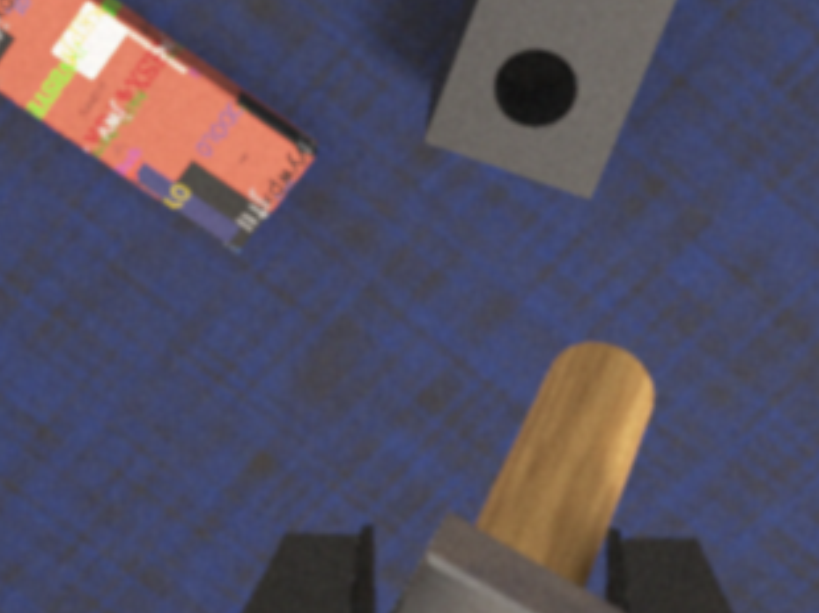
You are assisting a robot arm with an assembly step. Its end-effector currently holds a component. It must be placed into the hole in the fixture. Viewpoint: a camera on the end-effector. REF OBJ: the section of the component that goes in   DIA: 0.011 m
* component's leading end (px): [599, 389]
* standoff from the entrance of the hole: 89 mm
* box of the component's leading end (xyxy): [547, 342, 653, 436]
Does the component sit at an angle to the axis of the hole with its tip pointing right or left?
right
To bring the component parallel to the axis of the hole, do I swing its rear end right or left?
right
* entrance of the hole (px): [535, 88]
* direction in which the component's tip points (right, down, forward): [0.29, -0.37, 0.88]
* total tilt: 15°
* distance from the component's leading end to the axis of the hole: 6 mm
